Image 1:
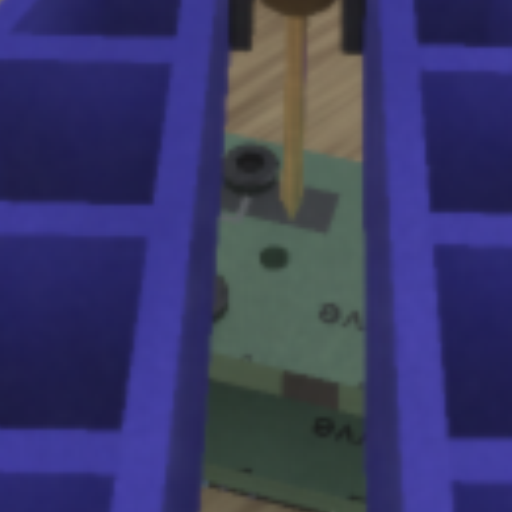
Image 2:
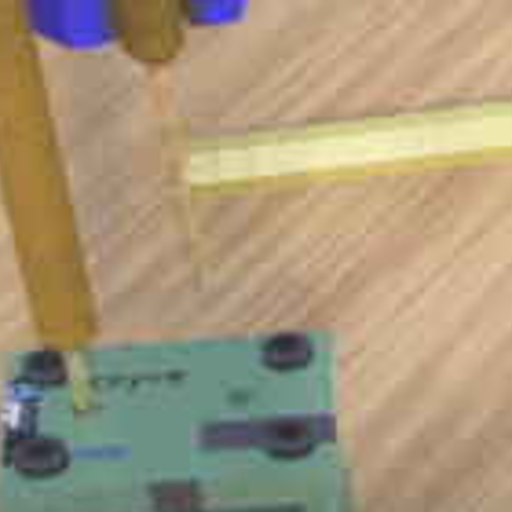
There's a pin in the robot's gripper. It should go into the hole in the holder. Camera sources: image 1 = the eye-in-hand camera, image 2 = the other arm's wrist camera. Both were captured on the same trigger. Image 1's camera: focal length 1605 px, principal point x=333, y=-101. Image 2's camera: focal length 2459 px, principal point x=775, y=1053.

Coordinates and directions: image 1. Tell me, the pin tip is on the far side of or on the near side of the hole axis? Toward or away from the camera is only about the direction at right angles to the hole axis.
near side
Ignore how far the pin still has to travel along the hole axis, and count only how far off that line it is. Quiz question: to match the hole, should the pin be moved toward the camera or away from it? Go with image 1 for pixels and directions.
Away from it
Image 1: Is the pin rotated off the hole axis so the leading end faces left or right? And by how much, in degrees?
0°
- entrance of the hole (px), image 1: x=274, y=258
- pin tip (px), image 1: x=291, y=218
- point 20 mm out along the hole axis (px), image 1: x=276, y=130
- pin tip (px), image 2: x=199, y=294
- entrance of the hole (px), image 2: x=239, y=397
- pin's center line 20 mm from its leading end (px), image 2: x=170, y=137
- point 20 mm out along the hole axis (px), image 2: x=213, y=250
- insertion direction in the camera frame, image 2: [-0.01, 0.66, 0.75]
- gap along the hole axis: 12.0 mm
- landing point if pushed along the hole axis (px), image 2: x=215, y=380
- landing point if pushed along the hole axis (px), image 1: x=289, y=293
